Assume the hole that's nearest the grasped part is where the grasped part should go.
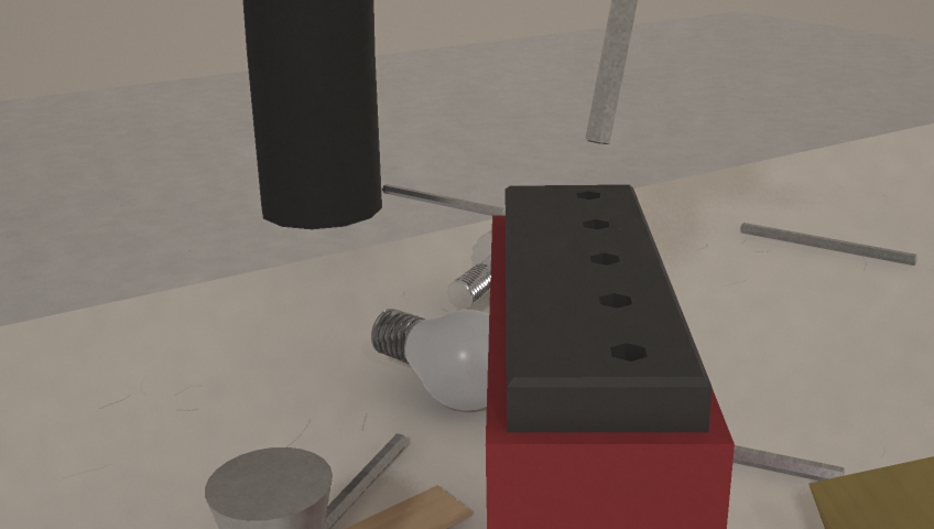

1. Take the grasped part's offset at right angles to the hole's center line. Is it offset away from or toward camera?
Away

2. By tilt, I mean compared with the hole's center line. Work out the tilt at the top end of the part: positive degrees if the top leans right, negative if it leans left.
+9.3°

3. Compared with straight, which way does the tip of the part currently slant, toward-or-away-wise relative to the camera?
Toward the camera

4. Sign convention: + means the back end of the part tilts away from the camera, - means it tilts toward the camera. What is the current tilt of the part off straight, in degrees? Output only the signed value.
+9.1
